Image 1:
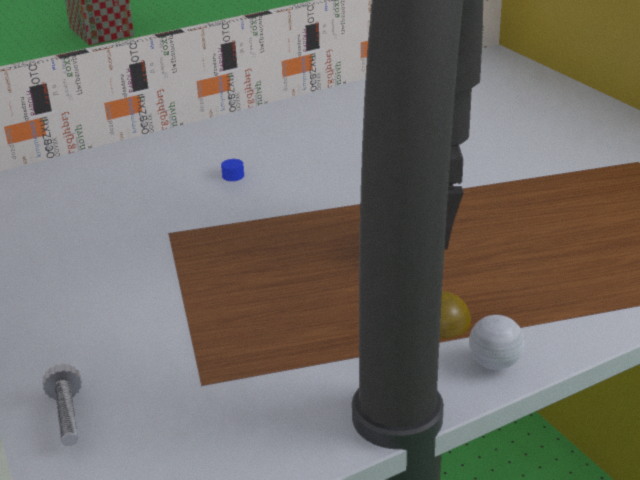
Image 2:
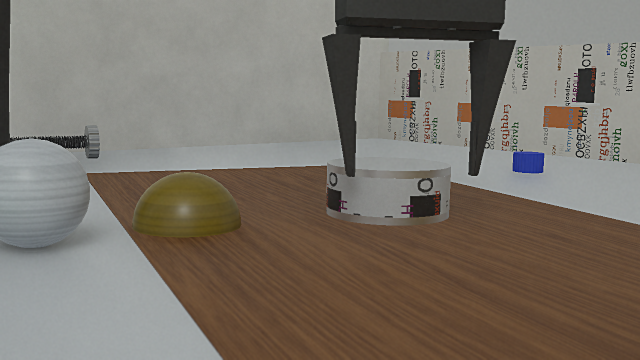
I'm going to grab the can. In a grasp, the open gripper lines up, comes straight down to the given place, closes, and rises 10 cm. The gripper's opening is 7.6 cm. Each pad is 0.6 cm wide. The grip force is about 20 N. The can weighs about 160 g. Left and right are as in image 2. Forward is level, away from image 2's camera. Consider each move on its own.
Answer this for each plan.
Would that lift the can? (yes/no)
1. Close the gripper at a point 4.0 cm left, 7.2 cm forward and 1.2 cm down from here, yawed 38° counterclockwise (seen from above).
no
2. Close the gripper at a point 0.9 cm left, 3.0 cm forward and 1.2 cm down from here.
no
